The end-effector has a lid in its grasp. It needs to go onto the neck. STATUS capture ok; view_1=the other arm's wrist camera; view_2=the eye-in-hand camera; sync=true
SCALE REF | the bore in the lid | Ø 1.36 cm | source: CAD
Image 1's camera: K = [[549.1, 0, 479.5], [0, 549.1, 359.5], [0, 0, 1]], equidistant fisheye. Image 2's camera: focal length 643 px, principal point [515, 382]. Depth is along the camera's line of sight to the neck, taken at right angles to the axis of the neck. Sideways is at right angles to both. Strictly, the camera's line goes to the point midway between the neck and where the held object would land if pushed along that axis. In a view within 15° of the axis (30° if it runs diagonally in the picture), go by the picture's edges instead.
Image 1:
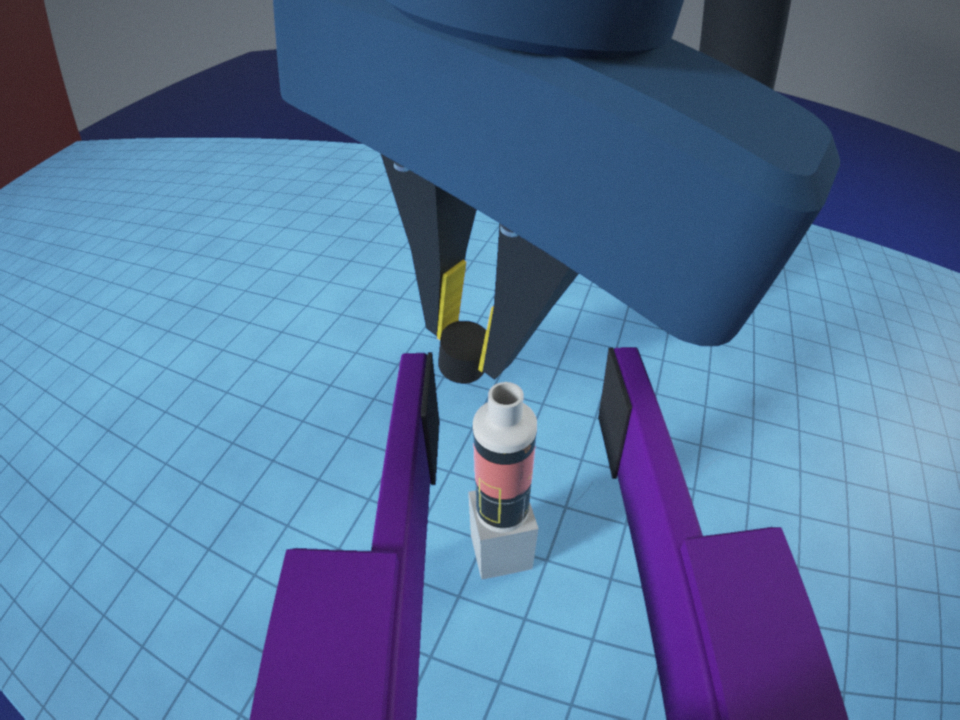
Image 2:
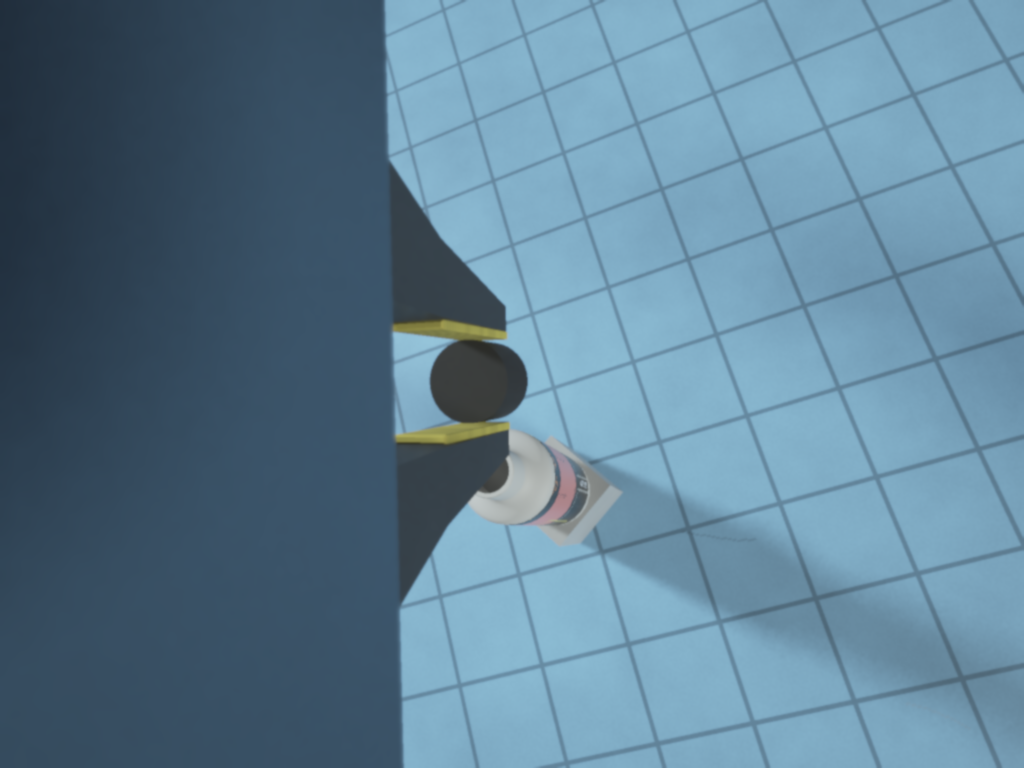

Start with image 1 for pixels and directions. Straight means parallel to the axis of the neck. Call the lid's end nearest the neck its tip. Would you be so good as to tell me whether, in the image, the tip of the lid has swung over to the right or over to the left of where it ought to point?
It has swung 7.5° over to the left.
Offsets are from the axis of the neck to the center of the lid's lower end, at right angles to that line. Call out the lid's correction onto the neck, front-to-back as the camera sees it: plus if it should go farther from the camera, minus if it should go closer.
-14 mm
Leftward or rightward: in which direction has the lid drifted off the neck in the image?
Leftward
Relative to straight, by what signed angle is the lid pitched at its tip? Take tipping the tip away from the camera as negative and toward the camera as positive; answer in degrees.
-11.0°
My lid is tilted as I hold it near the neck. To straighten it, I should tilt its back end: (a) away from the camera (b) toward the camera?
a
